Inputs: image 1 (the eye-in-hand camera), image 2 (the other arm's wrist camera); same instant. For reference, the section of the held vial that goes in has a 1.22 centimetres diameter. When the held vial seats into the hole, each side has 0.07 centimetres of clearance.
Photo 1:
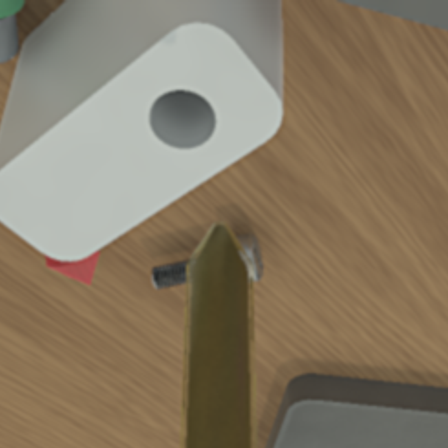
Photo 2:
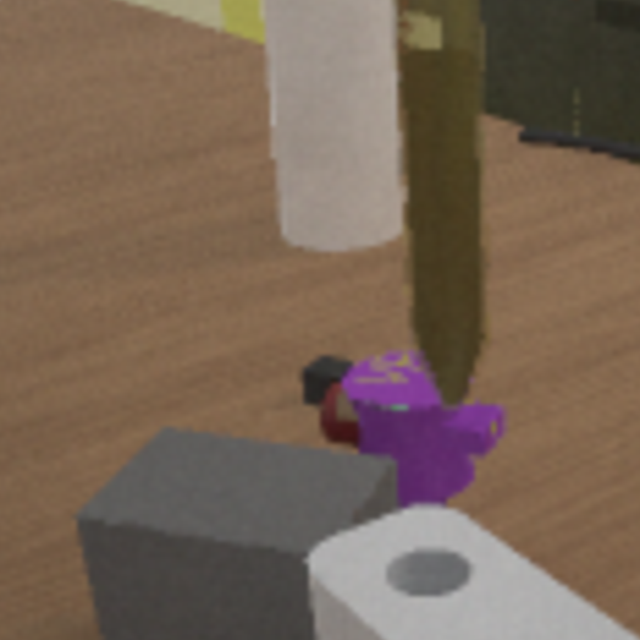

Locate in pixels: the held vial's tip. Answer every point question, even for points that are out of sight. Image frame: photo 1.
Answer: (220, 227)
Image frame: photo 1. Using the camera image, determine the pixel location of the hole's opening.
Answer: (182, 120)
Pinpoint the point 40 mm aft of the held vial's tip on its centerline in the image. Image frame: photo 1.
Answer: (218, 400)
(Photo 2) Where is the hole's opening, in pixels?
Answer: (428, 572)
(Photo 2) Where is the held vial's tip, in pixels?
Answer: (453, 407)
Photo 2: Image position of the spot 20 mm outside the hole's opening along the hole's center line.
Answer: (421, 464)
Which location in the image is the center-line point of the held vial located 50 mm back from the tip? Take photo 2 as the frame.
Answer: (440, 90)
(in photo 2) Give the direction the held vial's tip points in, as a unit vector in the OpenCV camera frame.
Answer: [0.01, 0.93, 0.37]
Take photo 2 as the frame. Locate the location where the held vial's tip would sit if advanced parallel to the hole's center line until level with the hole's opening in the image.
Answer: (459, 543)
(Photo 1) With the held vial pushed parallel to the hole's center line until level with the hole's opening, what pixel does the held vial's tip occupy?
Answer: (224, 139)
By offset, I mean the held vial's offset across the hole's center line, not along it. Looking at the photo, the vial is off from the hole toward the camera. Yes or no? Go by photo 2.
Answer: No
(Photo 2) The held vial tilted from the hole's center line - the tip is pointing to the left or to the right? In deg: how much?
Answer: 0 degrees
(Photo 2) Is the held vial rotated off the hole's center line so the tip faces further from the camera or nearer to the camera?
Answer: Nearer
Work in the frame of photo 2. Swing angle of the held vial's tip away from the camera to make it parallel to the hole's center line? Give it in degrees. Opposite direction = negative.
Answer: +2
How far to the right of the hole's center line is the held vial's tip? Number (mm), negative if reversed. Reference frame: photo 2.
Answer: +5.2
